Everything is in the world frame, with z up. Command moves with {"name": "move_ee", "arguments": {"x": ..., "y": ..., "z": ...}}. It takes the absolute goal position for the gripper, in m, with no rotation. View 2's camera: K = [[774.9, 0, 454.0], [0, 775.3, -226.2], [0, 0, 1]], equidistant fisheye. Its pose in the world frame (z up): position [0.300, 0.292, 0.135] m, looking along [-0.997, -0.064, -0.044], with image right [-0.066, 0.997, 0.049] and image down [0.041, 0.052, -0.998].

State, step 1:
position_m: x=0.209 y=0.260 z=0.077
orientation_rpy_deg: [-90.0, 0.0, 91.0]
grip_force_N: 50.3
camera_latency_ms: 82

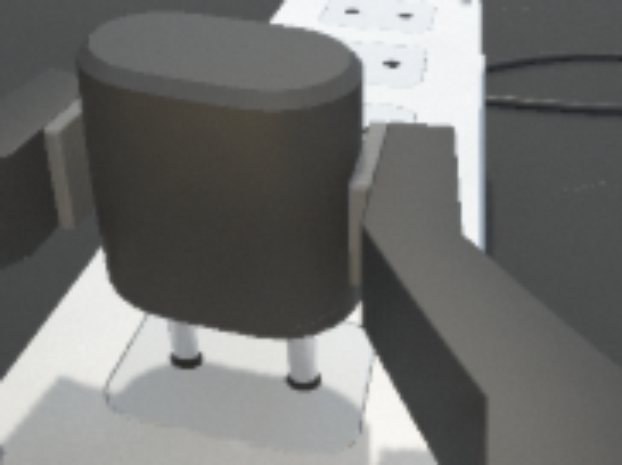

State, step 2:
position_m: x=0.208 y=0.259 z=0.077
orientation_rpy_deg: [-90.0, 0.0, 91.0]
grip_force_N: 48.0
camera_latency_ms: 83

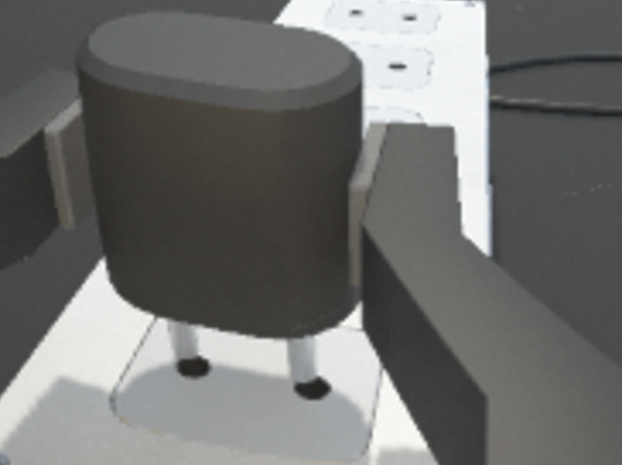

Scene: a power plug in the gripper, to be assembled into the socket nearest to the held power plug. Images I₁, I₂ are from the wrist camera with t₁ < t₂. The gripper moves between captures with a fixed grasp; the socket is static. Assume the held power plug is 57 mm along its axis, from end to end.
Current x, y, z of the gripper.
x=0.208 y=0.259 z=0.077
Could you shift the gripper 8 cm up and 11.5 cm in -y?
{"name": "move_ee", "arguments": {"x": 0.208, "y": 0.144, "z": 0.157}}
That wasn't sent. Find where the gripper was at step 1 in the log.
x=0.209 y=0.260 z=0.077
